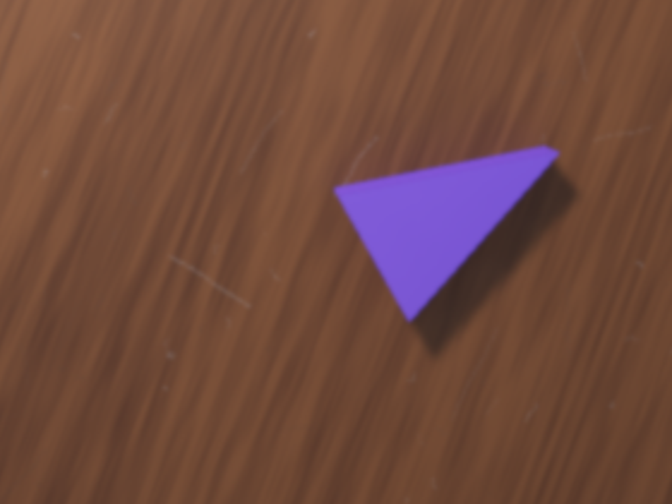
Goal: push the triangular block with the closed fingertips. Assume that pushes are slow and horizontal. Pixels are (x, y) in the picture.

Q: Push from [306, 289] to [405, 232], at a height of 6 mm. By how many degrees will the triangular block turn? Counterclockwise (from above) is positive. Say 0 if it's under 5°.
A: 0
